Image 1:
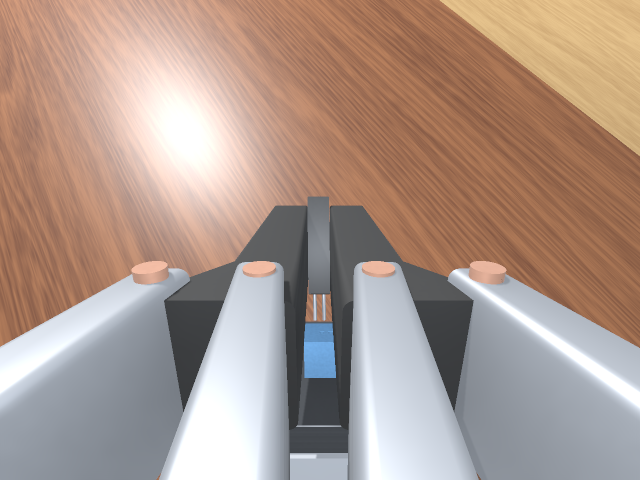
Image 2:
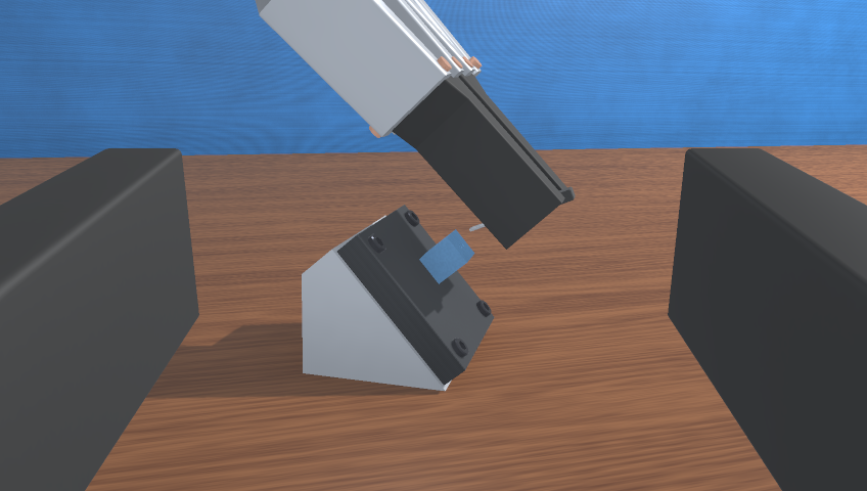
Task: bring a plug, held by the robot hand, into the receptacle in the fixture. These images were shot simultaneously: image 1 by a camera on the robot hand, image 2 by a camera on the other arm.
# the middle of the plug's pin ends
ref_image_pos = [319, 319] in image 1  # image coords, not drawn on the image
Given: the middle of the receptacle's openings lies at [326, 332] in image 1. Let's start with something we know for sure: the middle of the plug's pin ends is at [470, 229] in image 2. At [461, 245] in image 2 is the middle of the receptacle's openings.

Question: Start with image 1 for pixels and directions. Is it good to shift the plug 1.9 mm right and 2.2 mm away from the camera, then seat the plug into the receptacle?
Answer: Not yet. Tilt the plug's tail end 18° towards the camera, pivoting on its tip. Then make that move, and slide it straight in.

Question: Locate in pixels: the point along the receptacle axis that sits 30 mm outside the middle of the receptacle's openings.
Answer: [327, 233]

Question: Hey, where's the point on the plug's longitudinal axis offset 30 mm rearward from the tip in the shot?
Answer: [318, 214]

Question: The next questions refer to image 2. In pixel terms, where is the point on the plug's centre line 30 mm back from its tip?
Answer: [558, 198]

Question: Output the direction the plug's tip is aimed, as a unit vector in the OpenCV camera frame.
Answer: [-0.90, 0.32, 0.29]

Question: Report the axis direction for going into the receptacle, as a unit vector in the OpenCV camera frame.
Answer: [-0.74, 0.58, 0.33]

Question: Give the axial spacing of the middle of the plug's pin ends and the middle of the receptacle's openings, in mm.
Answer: 5.3 mm

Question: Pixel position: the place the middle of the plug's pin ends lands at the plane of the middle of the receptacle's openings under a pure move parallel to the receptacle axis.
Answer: [458, 239]

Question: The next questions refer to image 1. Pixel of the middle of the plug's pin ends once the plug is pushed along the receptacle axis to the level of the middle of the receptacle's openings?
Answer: [319, 336]

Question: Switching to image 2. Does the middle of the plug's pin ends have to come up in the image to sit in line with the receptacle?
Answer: no

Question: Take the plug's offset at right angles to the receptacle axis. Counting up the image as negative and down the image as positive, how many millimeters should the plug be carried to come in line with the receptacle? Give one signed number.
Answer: +2.3 mm

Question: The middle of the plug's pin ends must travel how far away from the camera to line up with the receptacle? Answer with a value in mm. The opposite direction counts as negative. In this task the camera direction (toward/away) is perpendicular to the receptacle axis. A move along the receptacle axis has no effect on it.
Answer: -1.9

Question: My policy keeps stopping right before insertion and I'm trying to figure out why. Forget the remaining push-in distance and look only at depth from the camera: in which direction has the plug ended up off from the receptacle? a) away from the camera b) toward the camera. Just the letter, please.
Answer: a

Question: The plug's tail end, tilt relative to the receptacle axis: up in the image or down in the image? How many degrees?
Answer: down, 18°
